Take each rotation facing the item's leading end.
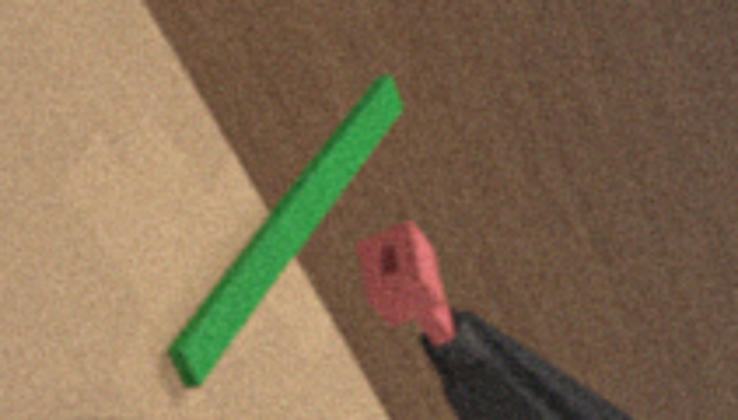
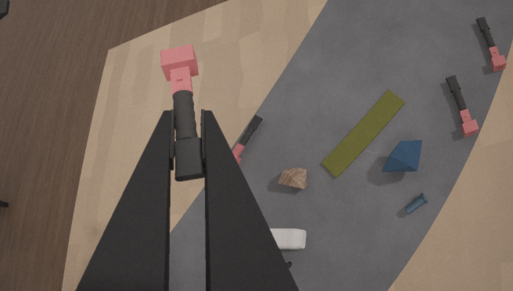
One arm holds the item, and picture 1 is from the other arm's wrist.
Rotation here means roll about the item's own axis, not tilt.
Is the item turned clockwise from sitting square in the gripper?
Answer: yes
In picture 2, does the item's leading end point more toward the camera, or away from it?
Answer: away
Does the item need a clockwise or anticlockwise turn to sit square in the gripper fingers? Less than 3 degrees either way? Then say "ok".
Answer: anticlockwise
